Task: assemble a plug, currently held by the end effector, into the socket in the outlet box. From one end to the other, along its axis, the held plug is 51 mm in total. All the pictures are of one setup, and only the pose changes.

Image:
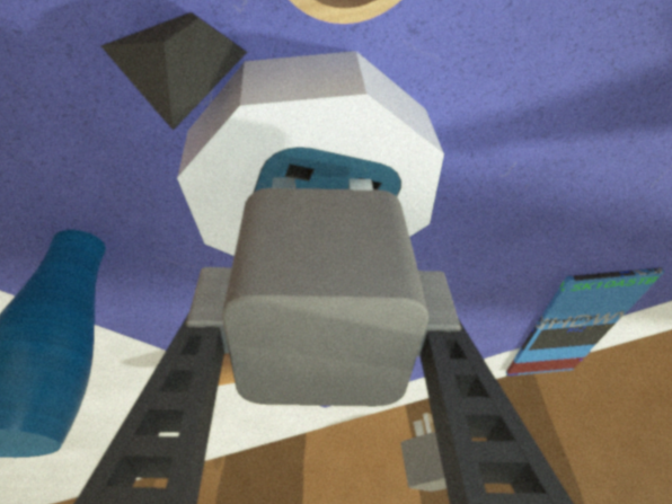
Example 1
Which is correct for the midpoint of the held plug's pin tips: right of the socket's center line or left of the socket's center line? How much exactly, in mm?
left, 1 mm
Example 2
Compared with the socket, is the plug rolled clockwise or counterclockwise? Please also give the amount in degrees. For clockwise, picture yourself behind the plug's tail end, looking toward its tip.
counterclockwise, 17°
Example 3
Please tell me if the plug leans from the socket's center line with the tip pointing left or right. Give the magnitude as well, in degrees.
right, 3°
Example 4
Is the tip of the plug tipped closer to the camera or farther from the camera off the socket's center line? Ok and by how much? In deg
farther, 9°
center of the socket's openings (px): [323, 200]
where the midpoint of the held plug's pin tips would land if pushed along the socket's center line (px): [319, 197]
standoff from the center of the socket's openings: 4 mm

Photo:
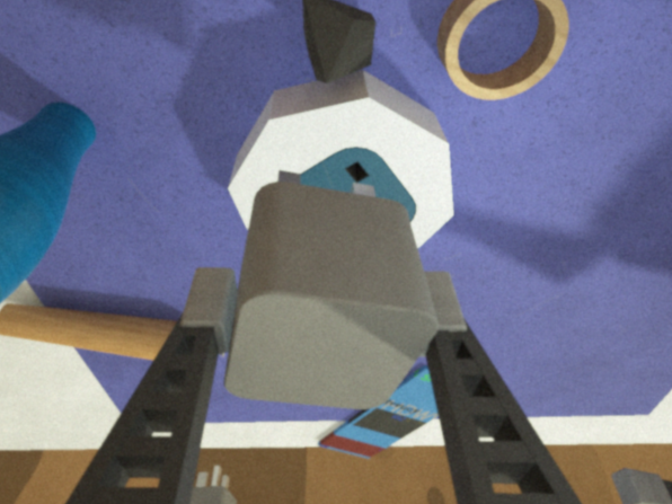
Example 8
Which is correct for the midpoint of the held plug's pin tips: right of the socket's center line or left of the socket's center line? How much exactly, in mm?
left, 11 mm
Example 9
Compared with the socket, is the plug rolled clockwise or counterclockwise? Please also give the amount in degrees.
counterclockwise, 41°
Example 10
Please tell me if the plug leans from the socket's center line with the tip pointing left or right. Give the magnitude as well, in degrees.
left, 1°
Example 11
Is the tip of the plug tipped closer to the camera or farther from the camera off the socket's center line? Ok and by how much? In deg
closer, 1°
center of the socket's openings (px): [351, 204]
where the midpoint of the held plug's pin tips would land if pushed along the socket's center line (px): [317, 166]
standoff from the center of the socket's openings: 21 mm

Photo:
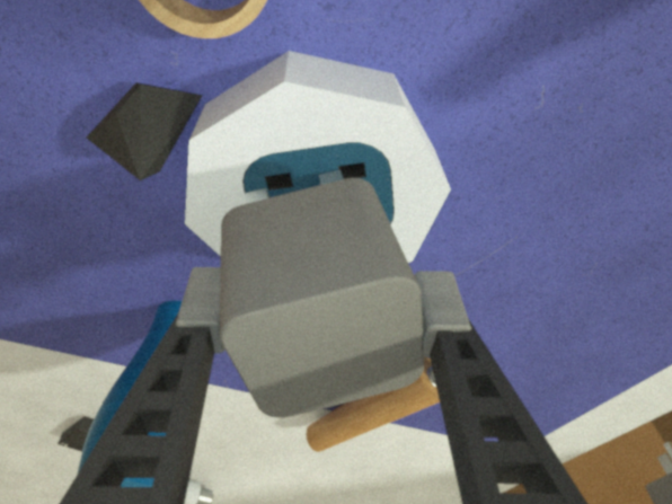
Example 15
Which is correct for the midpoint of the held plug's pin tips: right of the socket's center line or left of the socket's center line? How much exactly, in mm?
left, 6 mm
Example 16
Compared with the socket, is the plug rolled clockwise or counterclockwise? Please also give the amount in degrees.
counterclockwise, 1°
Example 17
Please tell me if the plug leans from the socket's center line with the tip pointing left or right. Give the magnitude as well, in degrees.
left, 10°
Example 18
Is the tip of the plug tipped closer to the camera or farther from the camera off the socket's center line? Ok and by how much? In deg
farther, 1°
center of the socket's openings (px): [320, 201]
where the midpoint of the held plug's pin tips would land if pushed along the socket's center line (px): [300, 204]
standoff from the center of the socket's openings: 2 mm

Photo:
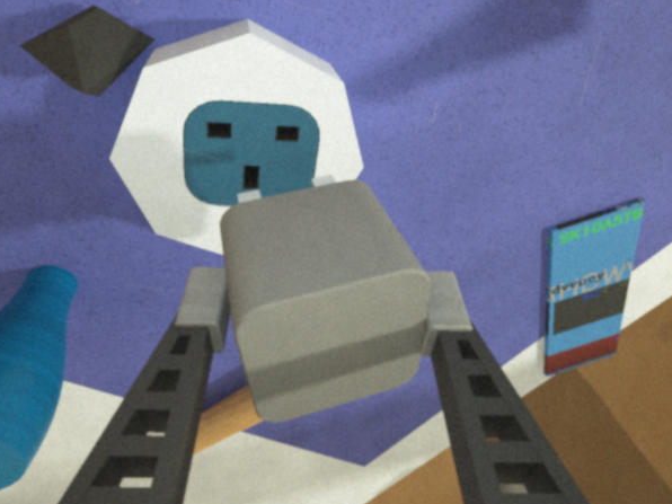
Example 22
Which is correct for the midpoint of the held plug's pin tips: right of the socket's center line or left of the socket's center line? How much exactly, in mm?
right, 9 mm
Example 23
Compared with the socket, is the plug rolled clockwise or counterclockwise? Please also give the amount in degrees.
counterclockwise, 12°
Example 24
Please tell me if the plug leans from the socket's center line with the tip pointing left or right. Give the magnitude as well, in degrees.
left, 5°
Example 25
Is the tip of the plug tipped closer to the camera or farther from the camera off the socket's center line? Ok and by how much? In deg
closer, 3°
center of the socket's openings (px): [252, 158]
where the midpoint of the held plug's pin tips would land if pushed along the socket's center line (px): [281, 178]
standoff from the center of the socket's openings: 22 mm

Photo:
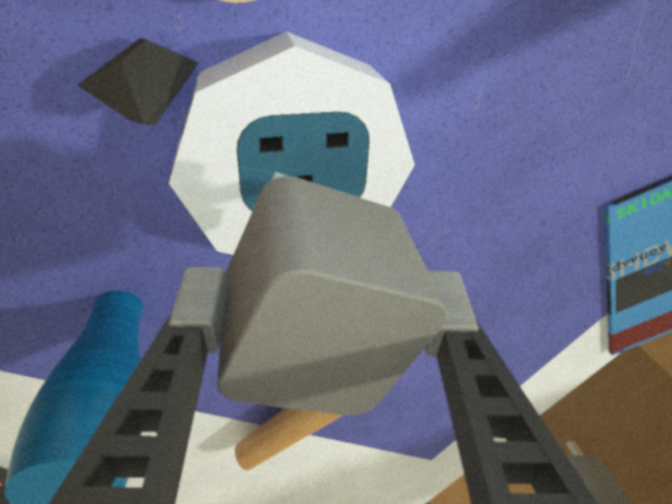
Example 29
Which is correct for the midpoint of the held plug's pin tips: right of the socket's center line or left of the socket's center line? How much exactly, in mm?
left, 4 mm
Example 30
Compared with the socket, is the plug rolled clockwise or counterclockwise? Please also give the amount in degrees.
clockwise, 23°
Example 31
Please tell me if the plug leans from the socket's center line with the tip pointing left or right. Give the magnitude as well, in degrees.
right, 3°
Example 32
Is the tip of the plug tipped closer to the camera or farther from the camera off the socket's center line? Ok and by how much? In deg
closer, 1°
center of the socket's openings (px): [304, 167]
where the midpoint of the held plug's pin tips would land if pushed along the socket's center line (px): [296, 184]
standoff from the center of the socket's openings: 18 mm

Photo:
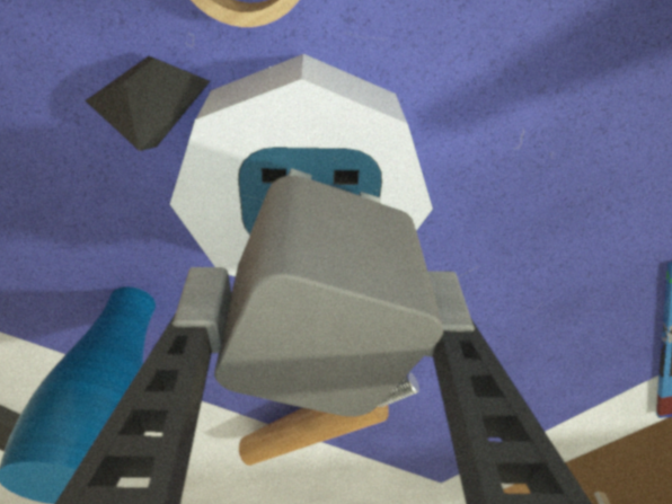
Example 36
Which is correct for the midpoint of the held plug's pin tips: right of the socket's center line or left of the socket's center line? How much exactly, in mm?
right, 4 mm
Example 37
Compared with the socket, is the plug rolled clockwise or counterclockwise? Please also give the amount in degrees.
clockwise, 20°
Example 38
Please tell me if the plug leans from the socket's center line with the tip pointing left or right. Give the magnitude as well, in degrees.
right, 1°
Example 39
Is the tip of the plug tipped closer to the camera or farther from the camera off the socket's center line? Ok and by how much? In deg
closer, 1°
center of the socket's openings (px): [309, 201]
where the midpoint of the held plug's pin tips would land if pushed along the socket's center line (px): [321, 201]
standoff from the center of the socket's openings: 5 mm

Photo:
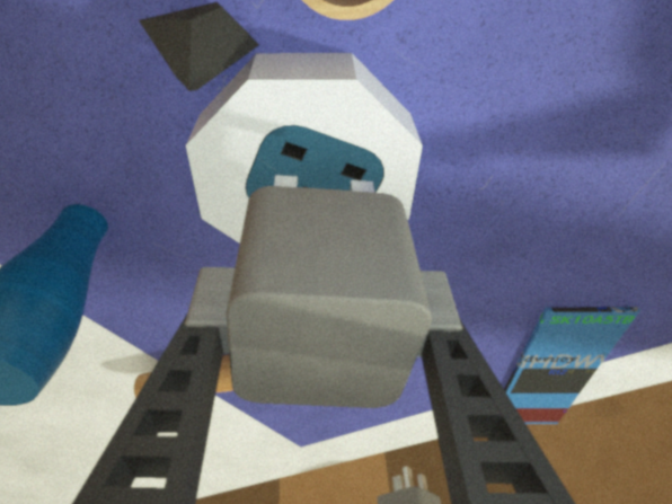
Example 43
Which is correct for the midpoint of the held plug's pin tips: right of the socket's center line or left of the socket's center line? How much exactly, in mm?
right, 2 mm
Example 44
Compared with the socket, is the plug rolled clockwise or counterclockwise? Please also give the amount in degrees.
counterclockwise, 18°
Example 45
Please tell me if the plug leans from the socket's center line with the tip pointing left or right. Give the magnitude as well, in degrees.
0°
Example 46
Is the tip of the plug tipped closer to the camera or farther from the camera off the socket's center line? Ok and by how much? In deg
0°
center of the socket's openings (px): [313, 182]
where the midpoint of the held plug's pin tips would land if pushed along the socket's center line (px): [320, 170]
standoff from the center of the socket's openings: 20 mm

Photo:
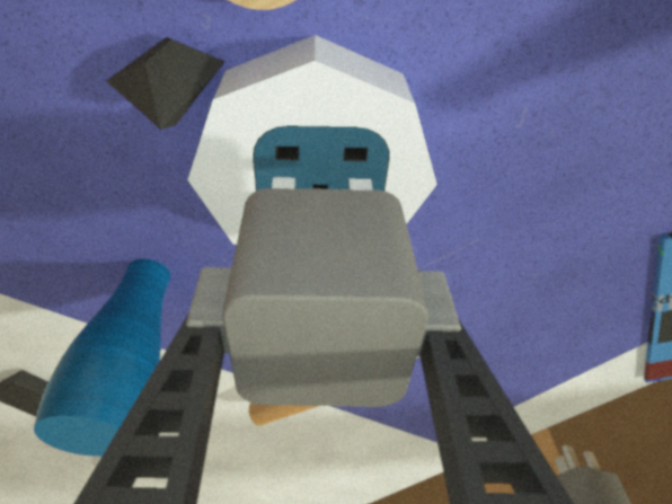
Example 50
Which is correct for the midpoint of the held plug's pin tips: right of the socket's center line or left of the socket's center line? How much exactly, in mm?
0 mm
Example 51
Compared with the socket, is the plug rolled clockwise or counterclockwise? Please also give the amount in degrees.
0°
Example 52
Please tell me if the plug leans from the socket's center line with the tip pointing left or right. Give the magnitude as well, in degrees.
0°
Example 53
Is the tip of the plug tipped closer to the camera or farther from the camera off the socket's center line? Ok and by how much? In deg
0°
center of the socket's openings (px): [320, 177]
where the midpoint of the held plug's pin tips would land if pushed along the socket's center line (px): [320, 177]
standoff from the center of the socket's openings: 16 mm
